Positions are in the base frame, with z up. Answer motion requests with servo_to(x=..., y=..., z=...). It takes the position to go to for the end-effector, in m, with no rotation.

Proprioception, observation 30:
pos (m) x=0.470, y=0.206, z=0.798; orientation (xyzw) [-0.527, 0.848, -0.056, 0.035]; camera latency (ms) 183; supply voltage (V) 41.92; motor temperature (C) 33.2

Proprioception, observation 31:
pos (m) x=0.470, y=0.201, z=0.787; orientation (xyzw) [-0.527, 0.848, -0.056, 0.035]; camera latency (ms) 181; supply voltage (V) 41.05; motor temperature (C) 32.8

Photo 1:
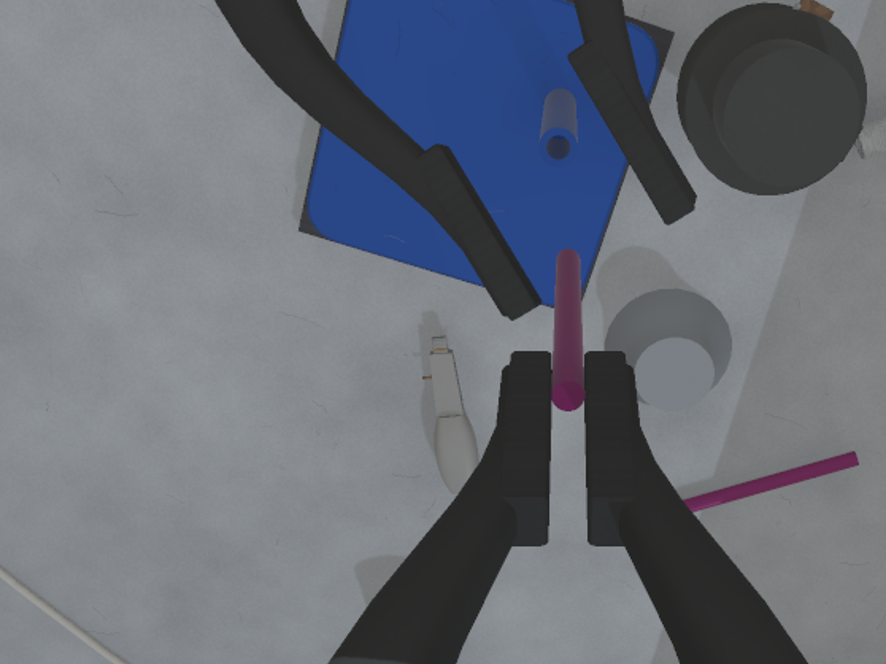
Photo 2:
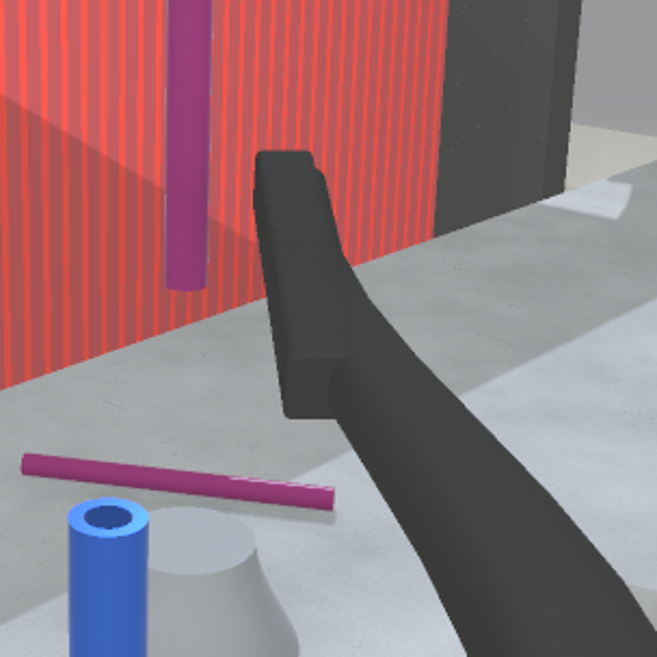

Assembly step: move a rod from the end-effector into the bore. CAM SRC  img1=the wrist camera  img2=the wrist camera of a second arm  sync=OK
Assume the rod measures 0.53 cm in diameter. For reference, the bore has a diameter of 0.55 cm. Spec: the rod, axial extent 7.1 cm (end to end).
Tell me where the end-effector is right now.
x=0.470, y=0.201, z=0.787
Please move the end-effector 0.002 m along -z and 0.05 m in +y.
servo_to(x=0.470, y=0.251, z=0.785)
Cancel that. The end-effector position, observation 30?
x=0.470, y=0.206, z=0.798
